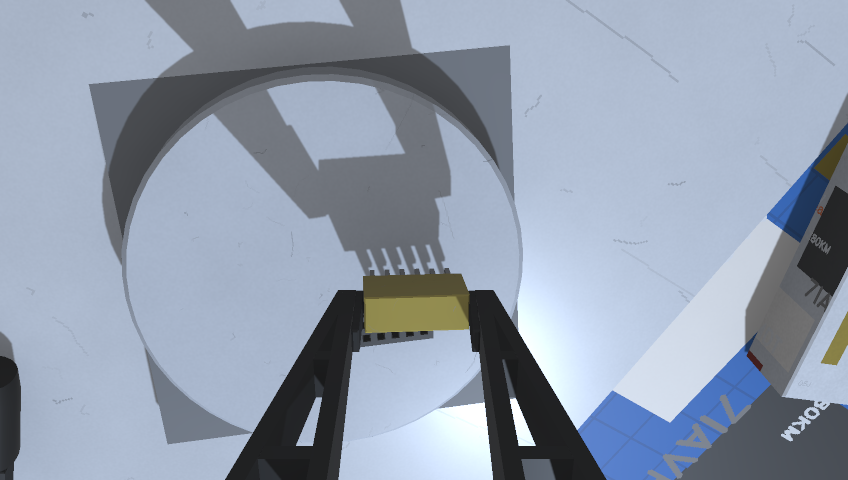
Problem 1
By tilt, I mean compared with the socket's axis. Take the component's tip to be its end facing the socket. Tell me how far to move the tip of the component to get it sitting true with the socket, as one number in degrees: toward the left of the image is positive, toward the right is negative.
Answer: 2°

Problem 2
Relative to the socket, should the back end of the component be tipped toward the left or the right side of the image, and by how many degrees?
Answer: Toward the right side, 2 degrees

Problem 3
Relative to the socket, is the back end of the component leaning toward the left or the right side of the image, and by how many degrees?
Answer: Toward the left side, 2 degrees

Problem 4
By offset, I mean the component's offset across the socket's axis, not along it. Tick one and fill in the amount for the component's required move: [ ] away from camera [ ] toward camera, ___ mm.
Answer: Away from camera, 12.1 mm

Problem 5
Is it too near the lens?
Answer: Yes

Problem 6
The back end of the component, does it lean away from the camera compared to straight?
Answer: No

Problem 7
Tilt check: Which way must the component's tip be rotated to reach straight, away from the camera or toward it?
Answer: The tip must be rotated 4° toward the camera.

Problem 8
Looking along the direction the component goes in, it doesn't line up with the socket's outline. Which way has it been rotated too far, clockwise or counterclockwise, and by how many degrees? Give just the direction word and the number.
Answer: clockwise 5

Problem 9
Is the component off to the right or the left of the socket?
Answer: It's off to the right.
